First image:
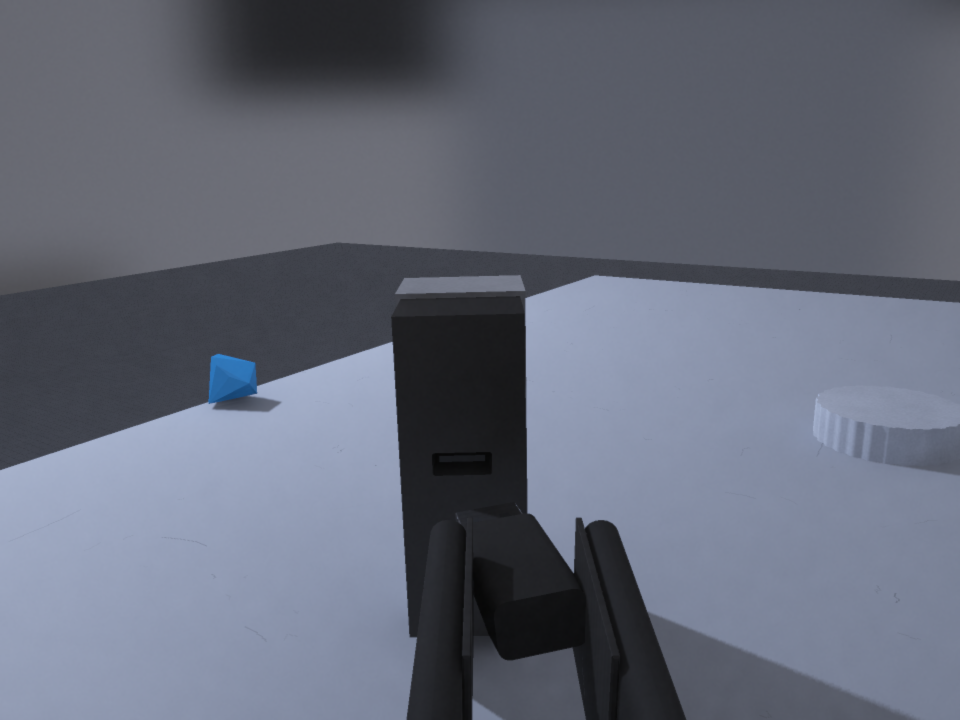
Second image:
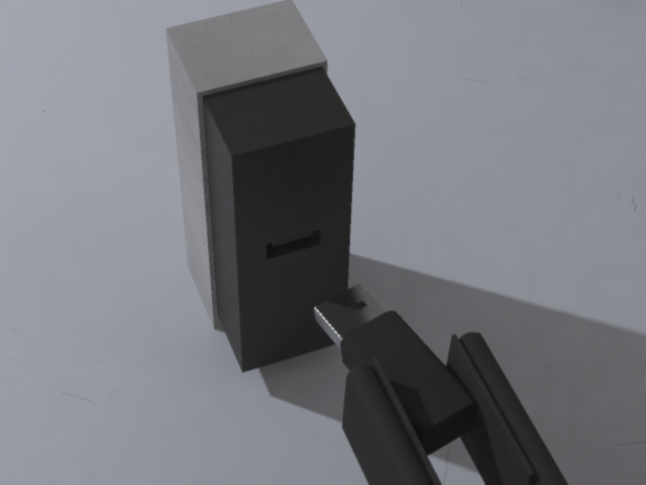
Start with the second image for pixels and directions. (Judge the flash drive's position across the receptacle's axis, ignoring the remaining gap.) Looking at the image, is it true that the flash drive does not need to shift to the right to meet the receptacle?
Yes
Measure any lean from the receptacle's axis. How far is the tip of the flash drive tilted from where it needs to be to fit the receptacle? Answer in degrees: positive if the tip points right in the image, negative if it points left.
-12°
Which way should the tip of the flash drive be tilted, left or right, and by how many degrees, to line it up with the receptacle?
Right, 12 degrees
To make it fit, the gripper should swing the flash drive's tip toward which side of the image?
Right
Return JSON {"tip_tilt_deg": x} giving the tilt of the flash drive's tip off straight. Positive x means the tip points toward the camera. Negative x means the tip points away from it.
{"tip_tilt_deg": -2}
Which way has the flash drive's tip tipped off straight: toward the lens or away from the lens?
Away from the lens, by 2°.
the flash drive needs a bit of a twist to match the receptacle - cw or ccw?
cw
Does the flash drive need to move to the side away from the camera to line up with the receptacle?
No
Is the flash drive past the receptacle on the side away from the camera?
Yes
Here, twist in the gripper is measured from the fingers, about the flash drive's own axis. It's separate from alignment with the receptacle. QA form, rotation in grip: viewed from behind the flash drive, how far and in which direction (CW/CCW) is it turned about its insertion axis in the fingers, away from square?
7° CCW
